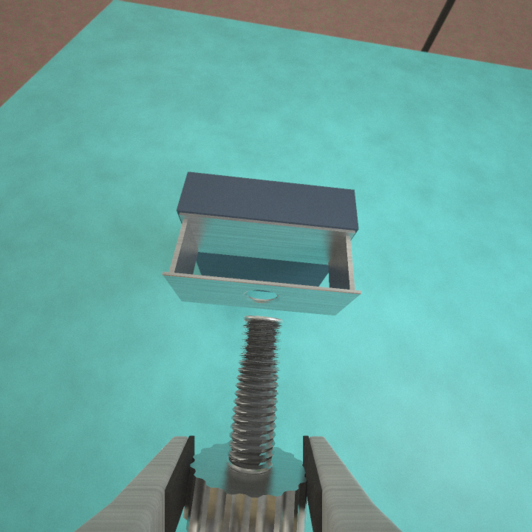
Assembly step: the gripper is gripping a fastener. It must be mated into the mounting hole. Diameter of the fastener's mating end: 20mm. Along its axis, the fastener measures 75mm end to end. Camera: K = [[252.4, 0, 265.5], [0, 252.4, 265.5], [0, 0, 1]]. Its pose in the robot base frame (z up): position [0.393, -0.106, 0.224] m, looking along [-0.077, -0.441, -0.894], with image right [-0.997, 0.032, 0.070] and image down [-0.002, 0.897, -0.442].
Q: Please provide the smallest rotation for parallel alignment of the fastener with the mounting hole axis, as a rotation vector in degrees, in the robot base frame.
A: [9, -1, 0]
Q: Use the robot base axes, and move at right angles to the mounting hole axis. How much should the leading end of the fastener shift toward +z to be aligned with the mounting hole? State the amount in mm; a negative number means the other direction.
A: -32.2
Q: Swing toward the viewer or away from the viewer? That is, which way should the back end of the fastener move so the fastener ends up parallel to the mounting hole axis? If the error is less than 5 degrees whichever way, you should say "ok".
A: toward
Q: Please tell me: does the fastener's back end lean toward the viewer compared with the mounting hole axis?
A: no
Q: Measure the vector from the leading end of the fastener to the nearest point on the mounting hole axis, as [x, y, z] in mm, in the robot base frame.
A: [1.1, -0.1, -32.2]
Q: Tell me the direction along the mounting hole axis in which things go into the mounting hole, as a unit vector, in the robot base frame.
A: [-0.11, -0.99, 0.00]
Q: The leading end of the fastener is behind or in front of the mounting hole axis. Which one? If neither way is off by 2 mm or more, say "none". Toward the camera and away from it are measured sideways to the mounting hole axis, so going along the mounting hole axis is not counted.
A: in front
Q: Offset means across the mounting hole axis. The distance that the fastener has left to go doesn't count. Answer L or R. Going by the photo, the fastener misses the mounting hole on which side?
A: R
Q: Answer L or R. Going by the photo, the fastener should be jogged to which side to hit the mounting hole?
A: L
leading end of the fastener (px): (263, 318)
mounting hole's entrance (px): (261, 297)
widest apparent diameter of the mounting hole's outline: 32 px
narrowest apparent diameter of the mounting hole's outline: 11 px
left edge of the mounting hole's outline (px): (245, 295)
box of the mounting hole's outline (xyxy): [245, 291, 277, 302]
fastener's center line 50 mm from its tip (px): (252, 437)
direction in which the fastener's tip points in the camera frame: [0.09, -0.95, 0.29]
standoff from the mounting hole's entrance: 22.0 mm
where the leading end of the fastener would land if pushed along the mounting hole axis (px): (266, 276)
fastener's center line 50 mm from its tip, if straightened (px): (253, 442)
